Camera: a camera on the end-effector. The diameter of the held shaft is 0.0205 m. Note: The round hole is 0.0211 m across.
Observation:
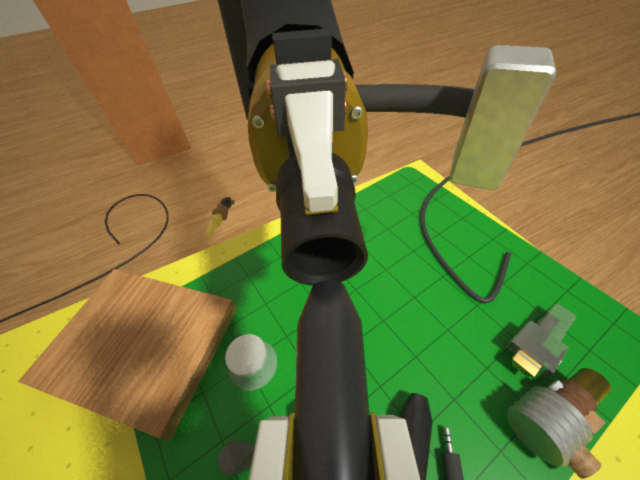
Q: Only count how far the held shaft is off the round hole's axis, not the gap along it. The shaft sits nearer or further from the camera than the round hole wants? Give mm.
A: Further, 10.3 mm.
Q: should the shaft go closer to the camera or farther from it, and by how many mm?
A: closer to the camera, 10.3 mm
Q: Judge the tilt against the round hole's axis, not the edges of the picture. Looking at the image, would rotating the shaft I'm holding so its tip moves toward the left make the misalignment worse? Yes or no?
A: No
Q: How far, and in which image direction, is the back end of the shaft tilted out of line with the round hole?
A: 6° to the left
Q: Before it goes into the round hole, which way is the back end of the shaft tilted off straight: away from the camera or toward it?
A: The back end is tilted 8° away from the camera.
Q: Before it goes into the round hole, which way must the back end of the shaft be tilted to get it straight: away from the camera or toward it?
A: The back end must be tilted 8° toward the camera.
